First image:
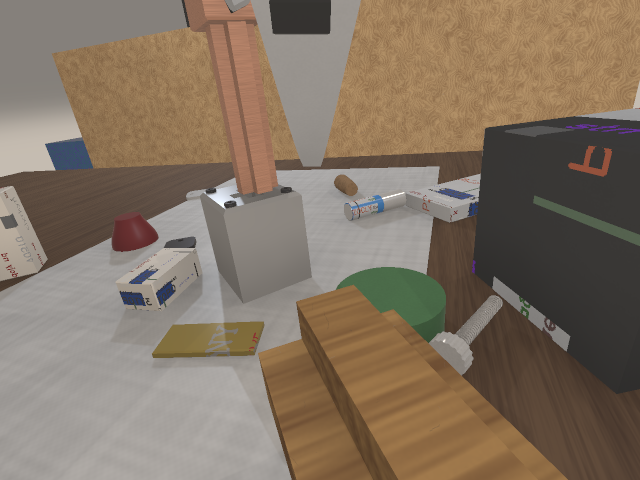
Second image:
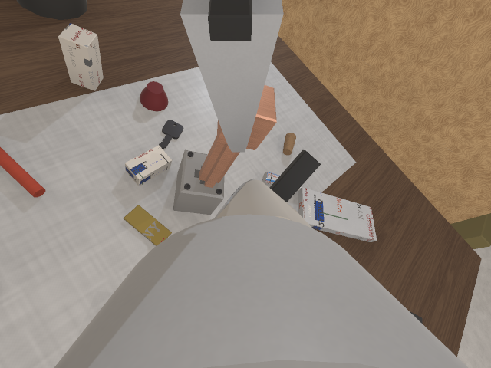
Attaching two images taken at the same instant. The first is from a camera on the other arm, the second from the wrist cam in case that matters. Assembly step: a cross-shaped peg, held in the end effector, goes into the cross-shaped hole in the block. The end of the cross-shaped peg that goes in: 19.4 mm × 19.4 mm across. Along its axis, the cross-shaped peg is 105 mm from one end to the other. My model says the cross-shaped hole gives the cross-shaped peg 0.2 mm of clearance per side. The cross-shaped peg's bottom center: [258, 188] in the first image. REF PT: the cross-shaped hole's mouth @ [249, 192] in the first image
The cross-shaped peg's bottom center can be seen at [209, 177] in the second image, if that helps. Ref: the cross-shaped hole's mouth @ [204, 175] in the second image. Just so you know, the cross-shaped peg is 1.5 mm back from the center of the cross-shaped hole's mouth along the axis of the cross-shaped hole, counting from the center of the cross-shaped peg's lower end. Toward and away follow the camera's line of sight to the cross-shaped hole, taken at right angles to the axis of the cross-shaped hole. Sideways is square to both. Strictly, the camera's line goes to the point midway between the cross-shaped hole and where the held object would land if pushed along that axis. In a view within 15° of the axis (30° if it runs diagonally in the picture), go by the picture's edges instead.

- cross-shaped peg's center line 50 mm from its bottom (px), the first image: [239, 83]
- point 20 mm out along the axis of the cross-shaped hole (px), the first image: [242, 153]
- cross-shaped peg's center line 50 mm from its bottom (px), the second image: [225, 148]
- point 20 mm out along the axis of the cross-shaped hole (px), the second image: [210, 164]
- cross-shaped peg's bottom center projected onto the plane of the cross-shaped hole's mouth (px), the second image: [208, 178]
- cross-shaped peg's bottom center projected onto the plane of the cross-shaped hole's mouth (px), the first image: [258, 191]

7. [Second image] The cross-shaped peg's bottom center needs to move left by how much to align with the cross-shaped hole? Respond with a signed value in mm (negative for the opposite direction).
+5

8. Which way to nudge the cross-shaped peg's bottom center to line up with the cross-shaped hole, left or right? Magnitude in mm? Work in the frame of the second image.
left, 5 mm

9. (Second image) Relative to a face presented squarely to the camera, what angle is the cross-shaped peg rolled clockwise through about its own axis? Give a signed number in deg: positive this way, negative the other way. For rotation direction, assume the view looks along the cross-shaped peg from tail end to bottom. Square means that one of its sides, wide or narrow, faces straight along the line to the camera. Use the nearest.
-22

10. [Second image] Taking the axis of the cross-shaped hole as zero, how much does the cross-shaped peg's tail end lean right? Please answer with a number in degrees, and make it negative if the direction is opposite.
0

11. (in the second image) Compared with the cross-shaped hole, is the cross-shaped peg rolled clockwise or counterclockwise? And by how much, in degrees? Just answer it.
clockwise, 1 degree

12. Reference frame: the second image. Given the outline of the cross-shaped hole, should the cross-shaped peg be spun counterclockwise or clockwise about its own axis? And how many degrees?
counterclockwise, 1 degree

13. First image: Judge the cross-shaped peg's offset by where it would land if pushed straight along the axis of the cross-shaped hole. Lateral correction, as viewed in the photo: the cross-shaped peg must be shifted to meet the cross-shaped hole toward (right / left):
Left

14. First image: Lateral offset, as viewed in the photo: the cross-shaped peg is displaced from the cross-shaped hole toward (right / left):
Right
